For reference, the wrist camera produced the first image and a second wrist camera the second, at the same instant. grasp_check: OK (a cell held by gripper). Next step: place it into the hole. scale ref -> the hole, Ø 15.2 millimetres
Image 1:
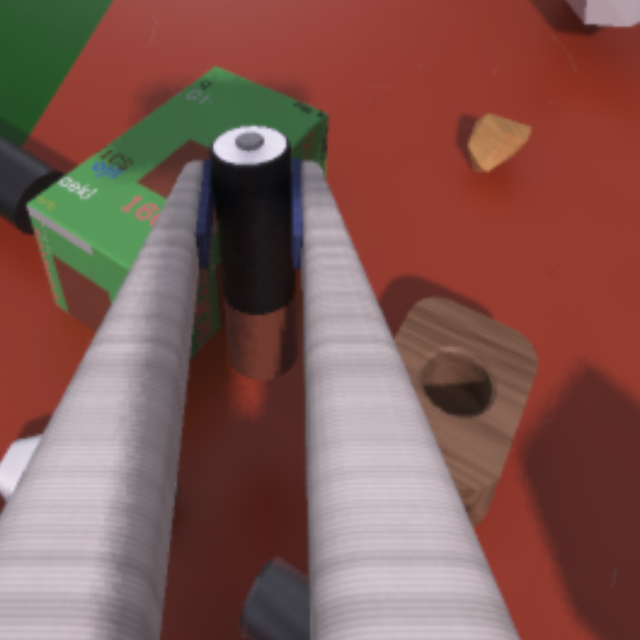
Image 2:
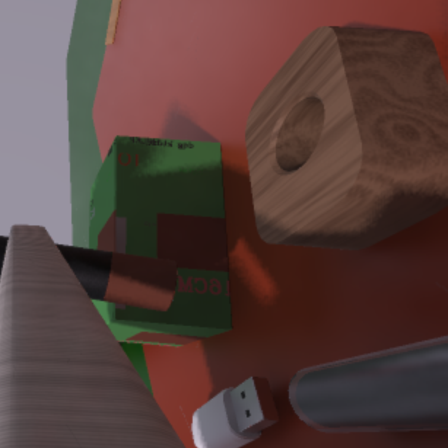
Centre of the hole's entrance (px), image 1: (457, 380)
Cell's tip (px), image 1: (264, 353)
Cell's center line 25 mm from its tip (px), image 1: (257, 256)
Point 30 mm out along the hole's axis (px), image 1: (478, 293)
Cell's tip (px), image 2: (170, 286)
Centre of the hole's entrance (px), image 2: (294, 134)
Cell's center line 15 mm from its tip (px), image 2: (114, 277)
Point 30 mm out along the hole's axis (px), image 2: (153, 125)
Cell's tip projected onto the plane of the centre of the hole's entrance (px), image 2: (219, 290)
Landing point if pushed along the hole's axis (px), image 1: (265, 389)
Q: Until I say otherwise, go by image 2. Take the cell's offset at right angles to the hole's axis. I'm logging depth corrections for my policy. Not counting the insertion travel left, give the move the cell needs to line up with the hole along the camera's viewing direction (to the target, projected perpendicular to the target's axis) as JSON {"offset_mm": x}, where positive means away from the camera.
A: {"offset_mm": -17.9}
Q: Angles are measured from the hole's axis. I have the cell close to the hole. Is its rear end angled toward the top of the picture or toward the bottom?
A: Top
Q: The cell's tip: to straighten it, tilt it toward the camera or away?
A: Away, by 10°.
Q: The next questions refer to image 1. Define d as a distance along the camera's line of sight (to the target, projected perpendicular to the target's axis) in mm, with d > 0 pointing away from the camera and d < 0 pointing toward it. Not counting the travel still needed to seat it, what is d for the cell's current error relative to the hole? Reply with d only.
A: -10.0
